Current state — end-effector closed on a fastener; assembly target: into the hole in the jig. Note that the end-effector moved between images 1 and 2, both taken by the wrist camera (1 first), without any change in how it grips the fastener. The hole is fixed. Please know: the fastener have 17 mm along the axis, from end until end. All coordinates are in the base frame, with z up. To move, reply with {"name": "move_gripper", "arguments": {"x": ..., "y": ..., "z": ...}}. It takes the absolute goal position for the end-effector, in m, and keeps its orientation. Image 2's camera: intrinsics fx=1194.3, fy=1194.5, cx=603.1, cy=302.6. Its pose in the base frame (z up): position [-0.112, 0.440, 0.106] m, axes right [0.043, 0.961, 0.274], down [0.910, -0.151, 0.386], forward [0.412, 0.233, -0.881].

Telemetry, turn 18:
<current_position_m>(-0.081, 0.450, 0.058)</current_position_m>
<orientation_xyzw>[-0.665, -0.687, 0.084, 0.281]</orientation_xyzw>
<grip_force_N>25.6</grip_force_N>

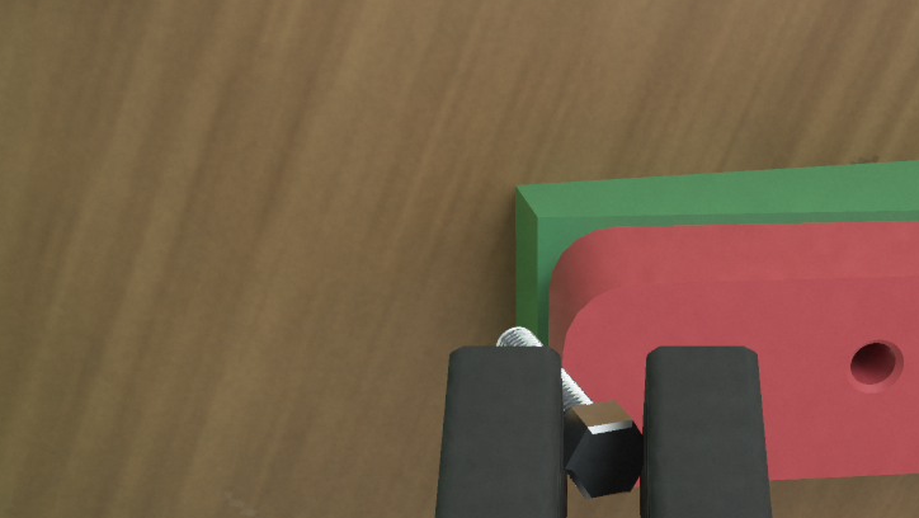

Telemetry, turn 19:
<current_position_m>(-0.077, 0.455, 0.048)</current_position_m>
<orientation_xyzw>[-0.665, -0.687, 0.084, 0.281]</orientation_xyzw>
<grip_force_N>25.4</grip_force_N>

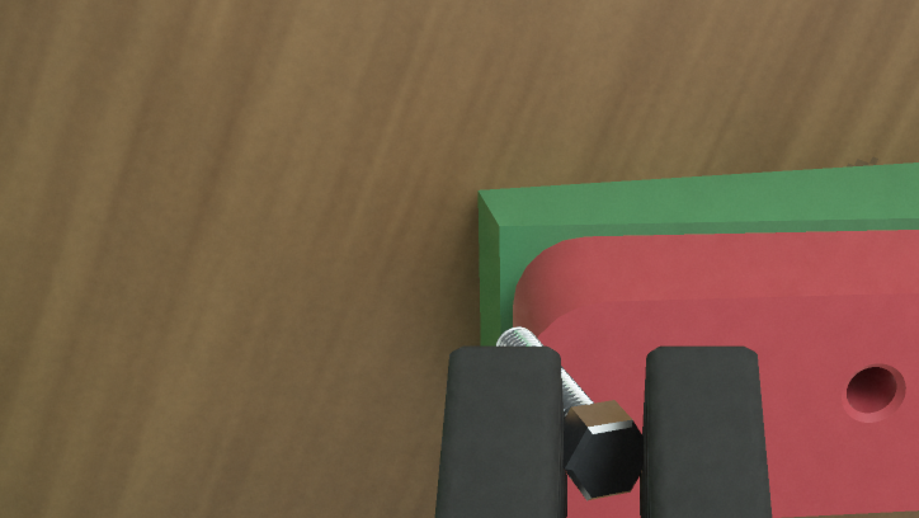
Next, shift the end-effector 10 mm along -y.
{"name": "move_gripper", "arguments": {"x": -0.077, "y": 0.445, "z": 0.048}}
